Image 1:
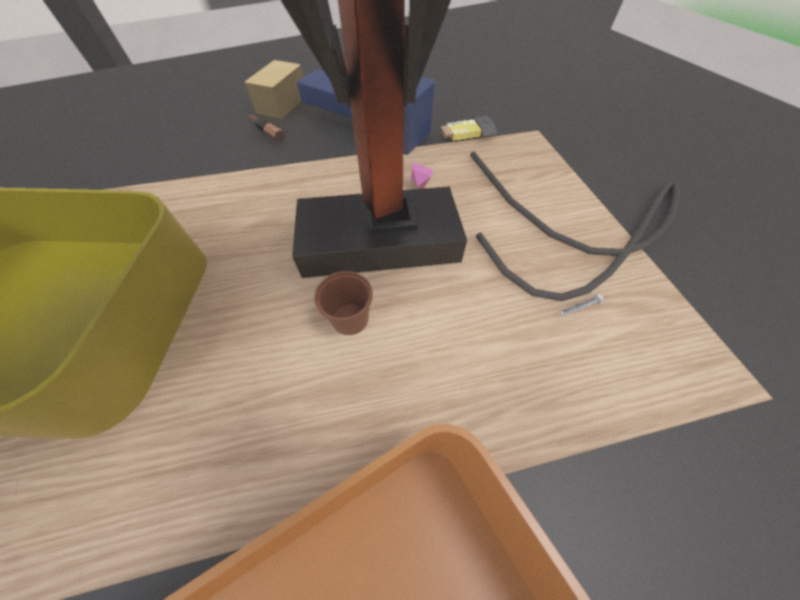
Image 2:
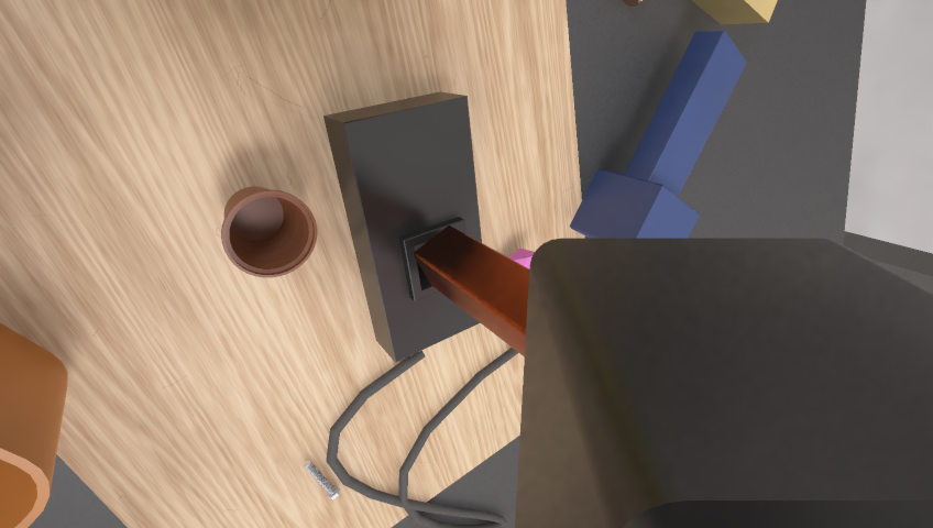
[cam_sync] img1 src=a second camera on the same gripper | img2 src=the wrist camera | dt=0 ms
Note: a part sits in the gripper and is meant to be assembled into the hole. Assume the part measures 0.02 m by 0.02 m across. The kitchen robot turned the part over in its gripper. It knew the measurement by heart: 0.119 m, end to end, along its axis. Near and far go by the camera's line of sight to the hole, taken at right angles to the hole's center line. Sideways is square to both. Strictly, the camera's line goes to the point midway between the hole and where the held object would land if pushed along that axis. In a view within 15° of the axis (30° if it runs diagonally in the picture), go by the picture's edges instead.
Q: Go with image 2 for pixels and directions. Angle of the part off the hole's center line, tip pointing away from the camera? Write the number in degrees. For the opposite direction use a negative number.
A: 0.0

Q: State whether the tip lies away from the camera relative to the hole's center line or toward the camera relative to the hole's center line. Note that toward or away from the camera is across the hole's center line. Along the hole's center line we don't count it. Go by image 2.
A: Toward

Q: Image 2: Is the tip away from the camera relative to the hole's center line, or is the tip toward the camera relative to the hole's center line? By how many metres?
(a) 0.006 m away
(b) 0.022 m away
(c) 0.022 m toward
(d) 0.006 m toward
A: d

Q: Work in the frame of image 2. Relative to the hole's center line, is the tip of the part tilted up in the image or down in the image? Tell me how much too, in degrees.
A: 0.0°

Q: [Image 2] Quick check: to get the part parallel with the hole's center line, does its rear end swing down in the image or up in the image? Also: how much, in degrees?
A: 0.0°

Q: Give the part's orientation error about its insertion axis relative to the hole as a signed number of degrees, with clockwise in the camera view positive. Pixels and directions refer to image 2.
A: -19.6°

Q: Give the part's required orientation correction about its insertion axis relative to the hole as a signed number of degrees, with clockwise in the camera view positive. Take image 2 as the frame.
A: 19.6°

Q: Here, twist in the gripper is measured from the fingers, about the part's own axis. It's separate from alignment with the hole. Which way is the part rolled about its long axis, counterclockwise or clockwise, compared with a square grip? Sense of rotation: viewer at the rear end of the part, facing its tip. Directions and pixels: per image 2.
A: Counterclockwise

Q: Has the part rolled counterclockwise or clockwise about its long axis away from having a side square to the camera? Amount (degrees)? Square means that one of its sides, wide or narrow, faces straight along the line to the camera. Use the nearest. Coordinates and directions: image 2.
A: Clockwise, 22.4°
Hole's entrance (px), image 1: (392, 210)
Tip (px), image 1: (382, 204)
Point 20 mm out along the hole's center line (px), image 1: (391, 184)
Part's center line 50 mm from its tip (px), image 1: (377, 123)
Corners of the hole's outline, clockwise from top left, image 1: (374, 200), (406, 197), (410, 220), (377, 223)
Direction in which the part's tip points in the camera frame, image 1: [0.00, 0.54, 0.84]
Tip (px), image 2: (441, 256)
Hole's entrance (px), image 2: (439, 260)
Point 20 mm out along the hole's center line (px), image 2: (464, 277)
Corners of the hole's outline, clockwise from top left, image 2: (413, 246), (457, 230), (463, 273), (421, 290)
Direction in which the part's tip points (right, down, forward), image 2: [-0.54, -0.34, 0.77]
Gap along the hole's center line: 0.008 m
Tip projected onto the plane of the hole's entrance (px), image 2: (432, 250)
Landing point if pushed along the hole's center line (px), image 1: (383, 213)
